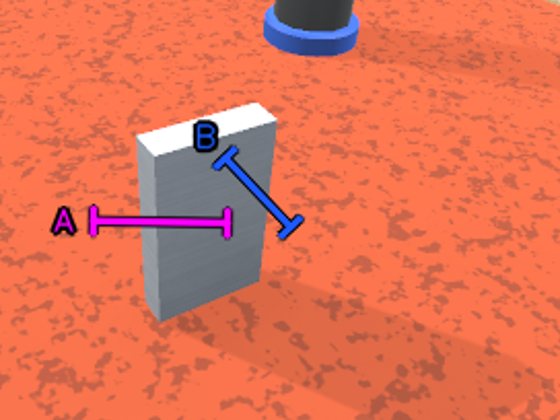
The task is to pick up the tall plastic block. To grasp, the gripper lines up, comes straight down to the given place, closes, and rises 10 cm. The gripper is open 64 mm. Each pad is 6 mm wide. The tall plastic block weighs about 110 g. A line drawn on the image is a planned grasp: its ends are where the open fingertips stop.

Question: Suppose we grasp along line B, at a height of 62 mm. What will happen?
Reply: It's held firmly, and lifts cleanly.
